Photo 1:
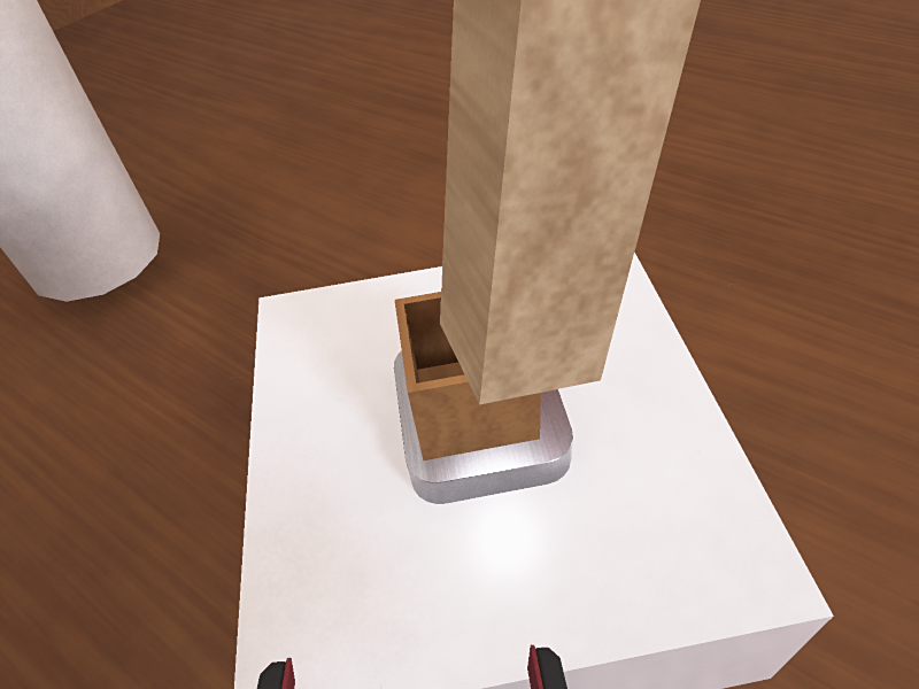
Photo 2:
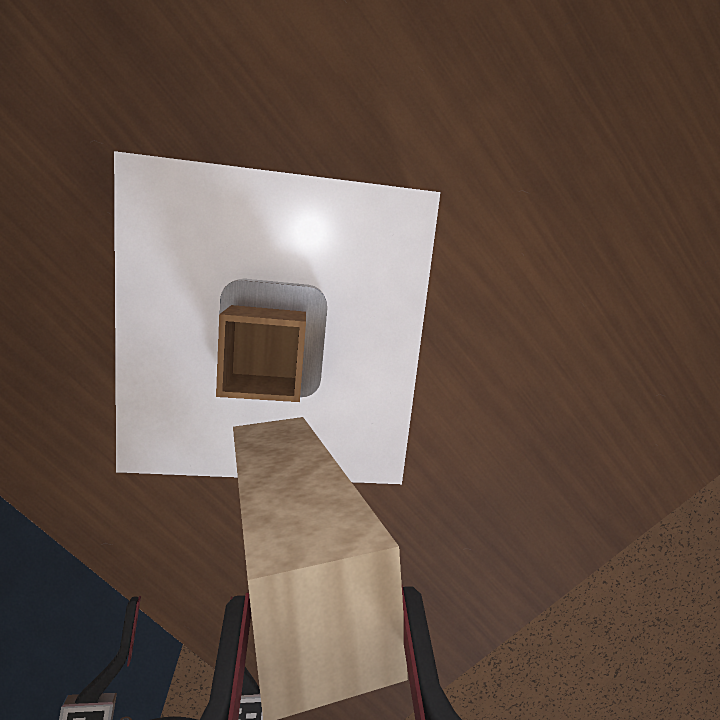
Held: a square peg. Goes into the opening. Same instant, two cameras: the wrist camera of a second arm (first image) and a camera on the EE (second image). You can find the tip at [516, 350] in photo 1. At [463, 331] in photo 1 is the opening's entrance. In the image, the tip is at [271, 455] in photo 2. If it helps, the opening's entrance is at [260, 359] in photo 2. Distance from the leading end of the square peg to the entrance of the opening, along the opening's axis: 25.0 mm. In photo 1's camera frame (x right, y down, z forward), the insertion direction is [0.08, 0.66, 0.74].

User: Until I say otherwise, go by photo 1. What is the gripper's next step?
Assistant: Tilt the square peg's back end 8° left and 9° closer to the camera, pivoting on its tip. Roll it 9° clockwise, as seen from its back end. Shift the square peg 12.6 mm left and 30.1 mm farther from the camera. Then push it straight in.

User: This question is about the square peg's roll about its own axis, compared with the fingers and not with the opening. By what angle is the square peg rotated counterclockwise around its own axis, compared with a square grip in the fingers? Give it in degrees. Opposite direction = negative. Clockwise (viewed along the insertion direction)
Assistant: +4

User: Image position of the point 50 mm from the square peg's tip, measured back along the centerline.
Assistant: [549, 121]

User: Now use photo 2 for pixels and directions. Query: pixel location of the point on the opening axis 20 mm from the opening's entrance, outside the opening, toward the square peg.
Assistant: [256, 371]

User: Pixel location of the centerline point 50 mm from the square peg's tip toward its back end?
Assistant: [289, 507]

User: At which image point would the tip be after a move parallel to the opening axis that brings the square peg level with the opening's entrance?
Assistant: [275, 431]

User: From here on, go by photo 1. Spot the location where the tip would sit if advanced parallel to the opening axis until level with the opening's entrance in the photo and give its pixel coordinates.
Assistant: [518, 418]

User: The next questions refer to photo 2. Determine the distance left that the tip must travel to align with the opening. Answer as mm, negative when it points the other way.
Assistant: +13.4

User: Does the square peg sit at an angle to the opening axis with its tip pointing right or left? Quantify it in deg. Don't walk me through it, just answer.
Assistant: Left, 8°

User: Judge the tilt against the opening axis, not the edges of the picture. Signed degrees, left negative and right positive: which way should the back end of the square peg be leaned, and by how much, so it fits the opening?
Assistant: -8°
